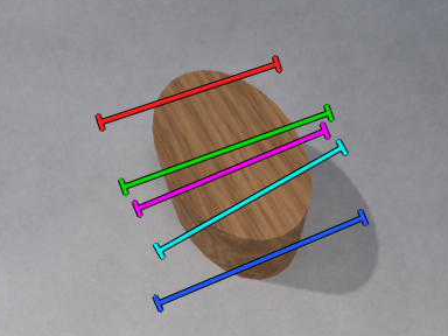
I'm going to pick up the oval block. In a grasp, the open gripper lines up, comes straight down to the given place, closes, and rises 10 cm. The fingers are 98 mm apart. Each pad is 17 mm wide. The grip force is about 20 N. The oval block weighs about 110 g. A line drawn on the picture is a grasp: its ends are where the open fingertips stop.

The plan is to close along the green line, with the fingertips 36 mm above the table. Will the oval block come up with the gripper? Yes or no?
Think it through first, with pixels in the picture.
Open fingertips: [123, 187] and [329, 112]
Way in: clear.
The fingers overlap it by 6 mm from their tips.
Width at the pads: 58 mm
Once gripped, the pads press on it head-on.
Weight: about 110 g
Center of mass: [231, 175], 3 mm horizontally from the middle of where it's gripped
The pads can hold that.
Answer: Yes
